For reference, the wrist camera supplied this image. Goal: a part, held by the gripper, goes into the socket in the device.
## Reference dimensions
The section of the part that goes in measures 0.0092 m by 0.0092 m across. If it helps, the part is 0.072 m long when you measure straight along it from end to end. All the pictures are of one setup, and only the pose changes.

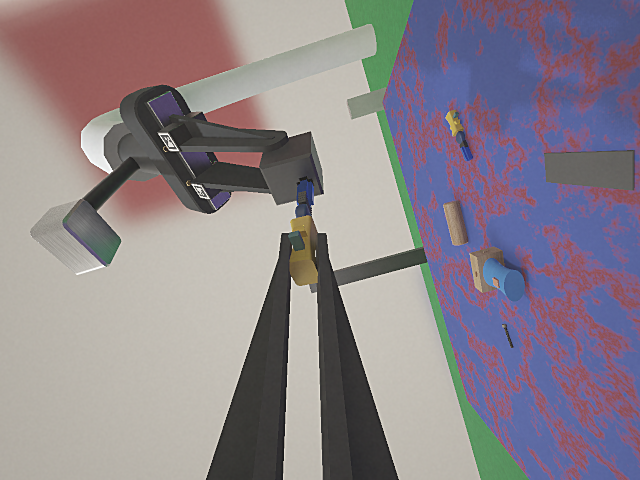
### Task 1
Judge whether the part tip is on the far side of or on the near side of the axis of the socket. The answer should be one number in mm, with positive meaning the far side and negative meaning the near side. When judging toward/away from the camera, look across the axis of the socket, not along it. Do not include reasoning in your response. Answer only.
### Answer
0
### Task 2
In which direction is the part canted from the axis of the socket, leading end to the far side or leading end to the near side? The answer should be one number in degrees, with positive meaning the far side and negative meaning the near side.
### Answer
0.0
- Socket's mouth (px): (305, 184)
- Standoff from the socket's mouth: 2 mm

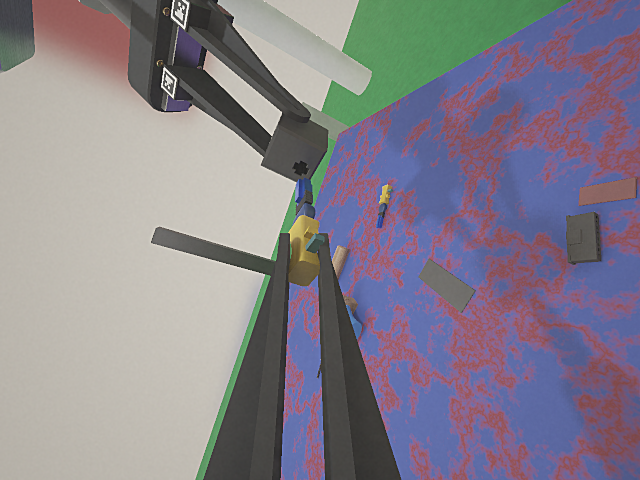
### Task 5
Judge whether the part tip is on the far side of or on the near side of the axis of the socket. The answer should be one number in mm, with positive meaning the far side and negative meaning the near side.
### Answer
3
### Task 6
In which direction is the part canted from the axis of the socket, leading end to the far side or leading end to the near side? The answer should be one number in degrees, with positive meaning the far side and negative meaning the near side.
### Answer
-0.9
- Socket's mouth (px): (301, 168)
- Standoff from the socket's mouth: 10 mm

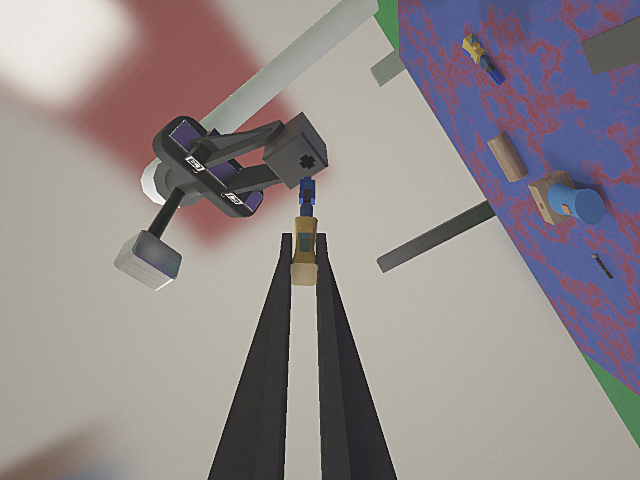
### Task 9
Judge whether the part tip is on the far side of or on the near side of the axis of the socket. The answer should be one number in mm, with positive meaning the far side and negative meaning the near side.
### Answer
3
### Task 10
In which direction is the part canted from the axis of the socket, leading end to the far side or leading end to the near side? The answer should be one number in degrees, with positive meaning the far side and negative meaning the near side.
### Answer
-1.3
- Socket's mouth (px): (307, 162)
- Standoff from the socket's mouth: 19 mm

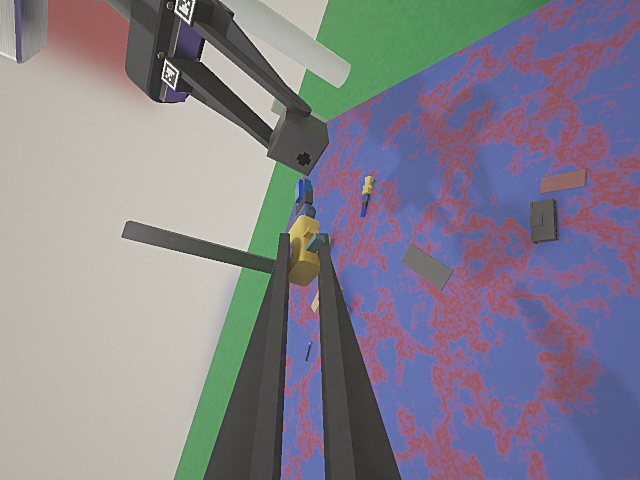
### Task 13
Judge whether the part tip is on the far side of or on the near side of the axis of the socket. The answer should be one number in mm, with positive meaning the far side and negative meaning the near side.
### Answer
0
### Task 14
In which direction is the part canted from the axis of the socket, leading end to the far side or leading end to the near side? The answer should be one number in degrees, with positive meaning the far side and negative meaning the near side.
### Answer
0.2
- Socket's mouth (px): (304, 159)
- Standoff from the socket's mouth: 30 mm

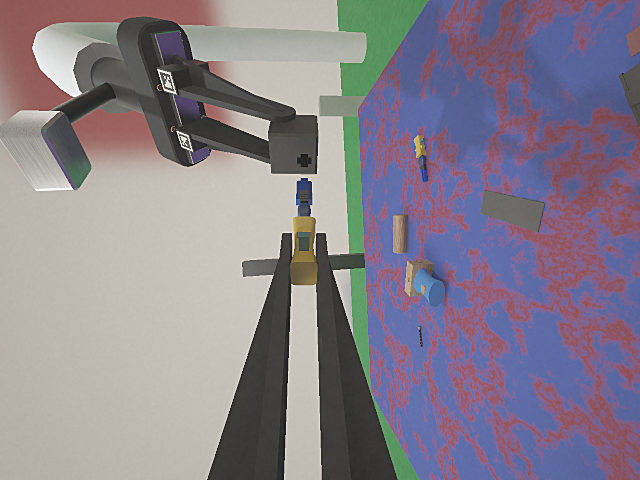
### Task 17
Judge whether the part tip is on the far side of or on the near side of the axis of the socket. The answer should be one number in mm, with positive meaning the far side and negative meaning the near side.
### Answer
0
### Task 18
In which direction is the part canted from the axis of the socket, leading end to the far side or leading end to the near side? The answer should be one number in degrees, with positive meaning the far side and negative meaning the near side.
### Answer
0.0
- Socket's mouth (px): (304, 160)
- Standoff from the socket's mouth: 28 mm

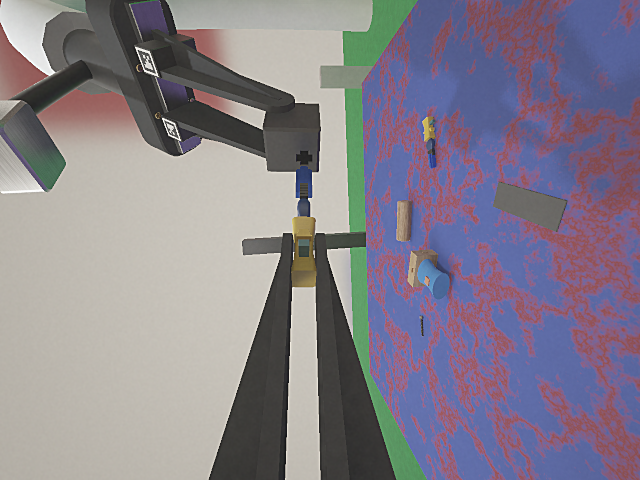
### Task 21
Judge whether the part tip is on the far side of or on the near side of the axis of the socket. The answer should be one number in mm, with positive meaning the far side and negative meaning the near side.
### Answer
3
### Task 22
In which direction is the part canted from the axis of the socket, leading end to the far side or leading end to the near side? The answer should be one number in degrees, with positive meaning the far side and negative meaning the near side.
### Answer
-5.4
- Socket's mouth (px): (304, 158)
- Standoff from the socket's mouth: 9 mm

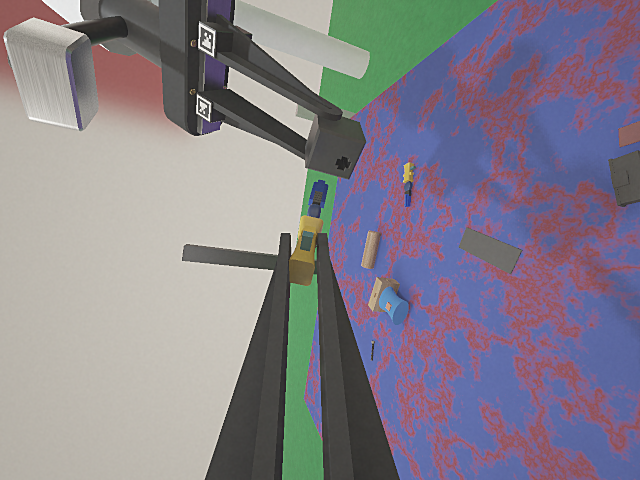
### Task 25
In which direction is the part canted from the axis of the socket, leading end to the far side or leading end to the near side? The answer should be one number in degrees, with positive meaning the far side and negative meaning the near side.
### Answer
2.7
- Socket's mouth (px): (343, 163)
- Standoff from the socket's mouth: 23 mm

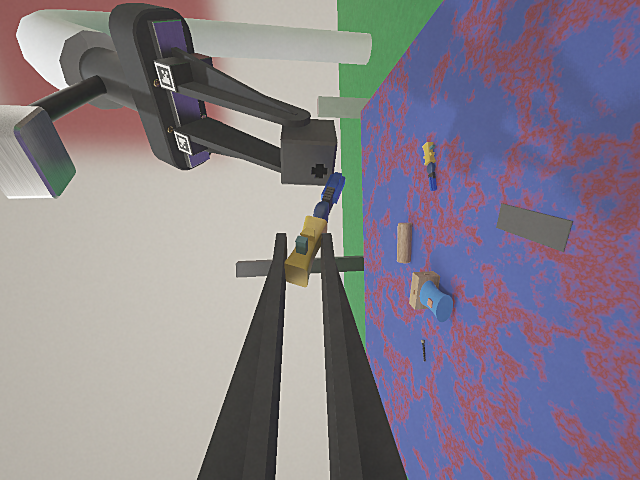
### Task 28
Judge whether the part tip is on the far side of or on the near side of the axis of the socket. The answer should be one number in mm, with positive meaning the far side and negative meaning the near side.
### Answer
2
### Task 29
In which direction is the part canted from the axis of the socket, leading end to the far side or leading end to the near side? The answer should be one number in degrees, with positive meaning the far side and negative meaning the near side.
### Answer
-4.6
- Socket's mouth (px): (319, 171)
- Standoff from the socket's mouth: 6 mm
